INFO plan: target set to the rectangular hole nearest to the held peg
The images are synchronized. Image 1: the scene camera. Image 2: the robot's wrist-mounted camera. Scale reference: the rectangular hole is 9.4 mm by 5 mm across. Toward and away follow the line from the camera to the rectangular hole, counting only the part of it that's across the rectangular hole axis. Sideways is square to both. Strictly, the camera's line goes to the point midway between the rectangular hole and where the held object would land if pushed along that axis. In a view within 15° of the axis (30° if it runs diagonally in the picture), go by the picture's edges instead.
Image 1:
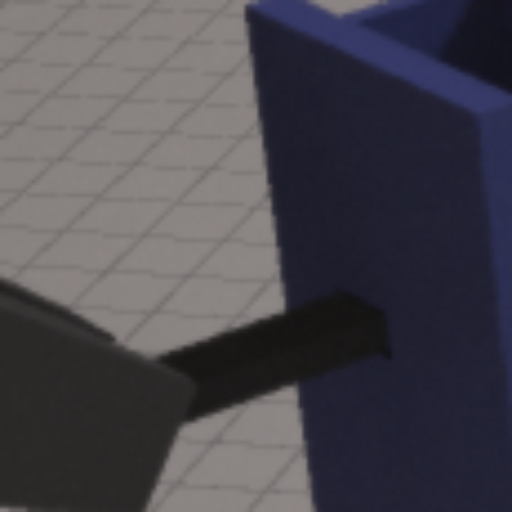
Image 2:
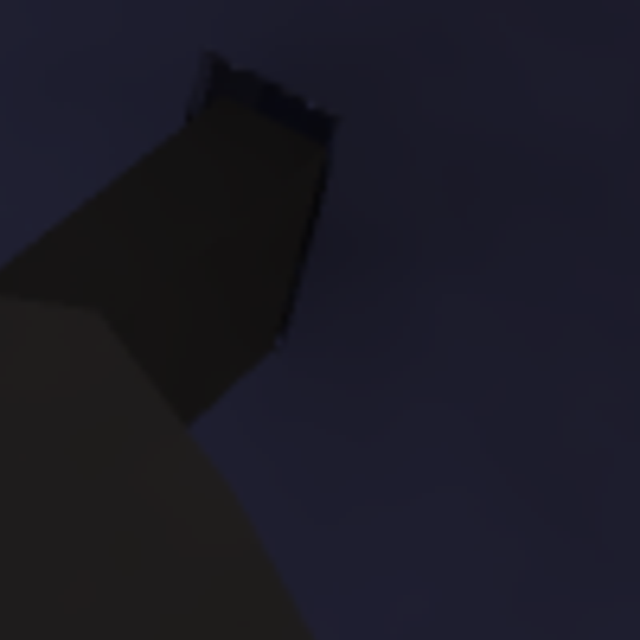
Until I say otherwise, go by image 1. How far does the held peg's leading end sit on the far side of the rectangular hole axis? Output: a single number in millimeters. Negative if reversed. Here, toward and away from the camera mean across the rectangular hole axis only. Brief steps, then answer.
Image 1: leading end at (364, 320), rectangular hole at (363, 323)
Image 2: leading end at (248, 222), rectangular hole at (242, 202)
Let g be the gap along the axis, d the offset away from image 1's camera, and s the offset downward in image 1
s ≈ -0.2 mm
In image 1 it looks -0.2 mm out along the axis: 0.89 g + 0.45 d = -0.2
In image 2 it looks 0.7 mm across the axis (down is positive): -0.84 d - 0.55 s = 0.7
Solving: g = 0.1 mm, d = -0.7 mm
Answer: -0.7
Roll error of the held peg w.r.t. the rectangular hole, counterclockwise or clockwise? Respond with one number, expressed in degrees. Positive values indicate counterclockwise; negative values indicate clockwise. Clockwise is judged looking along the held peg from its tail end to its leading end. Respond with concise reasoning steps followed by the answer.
Across its leading end, its midline runs from (361, 303) to (366, 338)
Matched to the rectangular hole, that would run from (361, 303) to (366, 338)
So it's rolled about 0°
Answer: 0
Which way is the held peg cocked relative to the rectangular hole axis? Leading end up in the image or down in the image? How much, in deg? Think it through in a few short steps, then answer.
Leading end at (364, 320)
10 mm back along its center line: (284, 349)
If it were straight, that would be at (284, 349)
The difference has a component of 0.1 px down in the image
At about 9.48 px/mm, that's 0.1 / 9.48 = 0.0 mm
Its tail end leans asin(0.0 / 10) = 0° that way
Answer: 0 deg
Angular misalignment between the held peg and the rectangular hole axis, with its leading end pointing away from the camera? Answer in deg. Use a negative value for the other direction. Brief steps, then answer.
If it were straight, the held peg would be seen about 63° from end-on
It's seen about 63° from end-on
Its tail end leans 63 - 63 = 0°
Answer: 0
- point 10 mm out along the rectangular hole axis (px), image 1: (283, 351)
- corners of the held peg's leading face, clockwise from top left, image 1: (340, 291), (383, 314), (388, 350), (344, 326)
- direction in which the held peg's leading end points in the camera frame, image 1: [0.72, -0.34, 0.60]
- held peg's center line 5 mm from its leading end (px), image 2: (182, 278)
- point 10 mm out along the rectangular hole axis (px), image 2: (104, 317)
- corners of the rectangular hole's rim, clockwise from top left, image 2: (209, 60), (332, 122), (274, 343), (155, 279)
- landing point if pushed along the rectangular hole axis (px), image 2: (250, 220)
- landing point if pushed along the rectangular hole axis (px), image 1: (365, 320)
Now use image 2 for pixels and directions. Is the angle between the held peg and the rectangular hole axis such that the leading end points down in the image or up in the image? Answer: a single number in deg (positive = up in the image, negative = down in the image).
0
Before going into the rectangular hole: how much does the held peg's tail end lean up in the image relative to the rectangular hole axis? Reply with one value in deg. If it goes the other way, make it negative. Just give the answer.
0
